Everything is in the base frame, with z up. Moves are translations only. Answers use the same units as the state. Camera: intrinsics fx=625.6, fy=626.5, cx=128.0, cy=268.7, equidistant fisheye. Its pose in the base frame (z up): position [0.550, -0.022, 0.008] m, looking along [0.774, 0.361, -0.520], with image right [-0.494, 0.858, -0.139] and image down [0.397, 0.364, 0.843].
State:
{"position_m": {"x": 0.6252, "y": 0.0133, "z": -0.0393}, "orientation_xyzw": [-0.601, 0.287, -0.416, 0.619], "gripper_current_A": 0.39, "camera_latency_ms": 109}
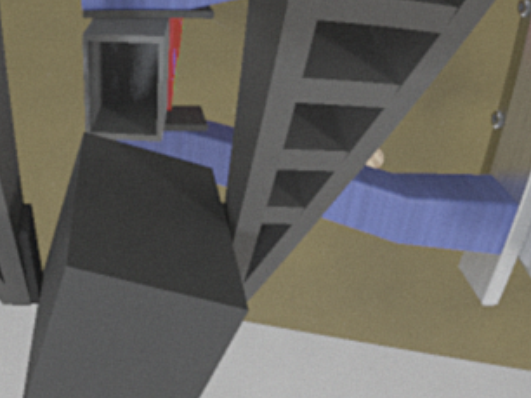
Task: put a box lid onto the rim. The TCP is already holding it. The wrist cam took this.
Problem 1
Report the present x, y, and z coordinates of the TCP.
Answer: {"x": 0.6252, "y": 0.0133, "z": -0.0393}

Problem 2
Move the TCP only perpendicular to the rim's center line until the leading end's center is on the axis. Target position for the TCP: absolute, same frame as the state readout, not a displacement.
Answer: {"x": 0.6192, "y": 0.0050, "z": -0.0427}

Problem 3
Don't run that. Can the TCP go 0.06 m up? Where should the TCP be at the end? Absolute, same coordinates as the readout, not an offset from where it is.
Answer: {"x": 0.6252, "y": 0.0133, "z": 0.0207}
